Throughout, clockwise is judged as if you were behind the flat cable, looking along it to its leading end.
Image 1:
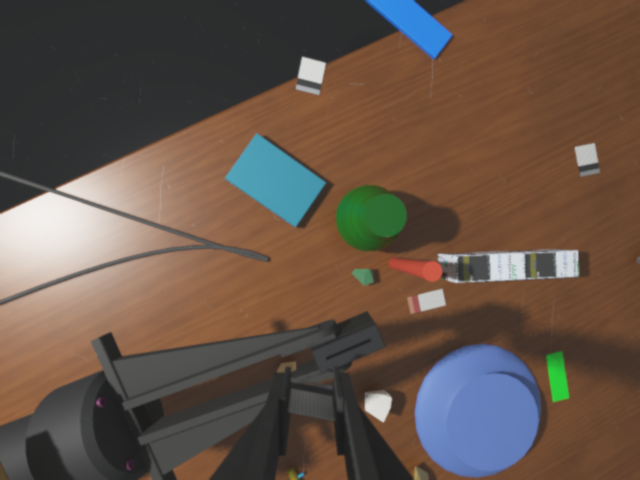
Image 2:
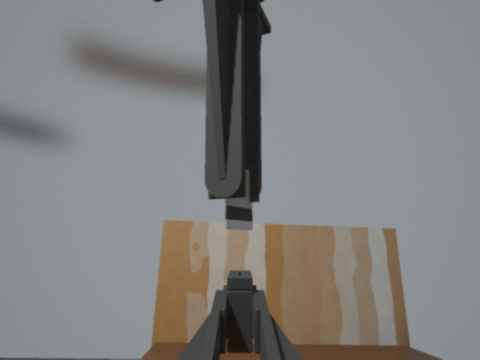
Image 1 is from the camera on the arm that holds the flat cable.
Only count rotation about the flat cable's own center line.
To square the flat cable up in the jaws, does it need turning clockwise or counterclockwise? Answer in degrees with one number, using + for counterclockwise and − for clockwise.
+11

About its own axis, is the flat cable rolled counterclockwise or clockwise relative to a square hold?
Clockwise
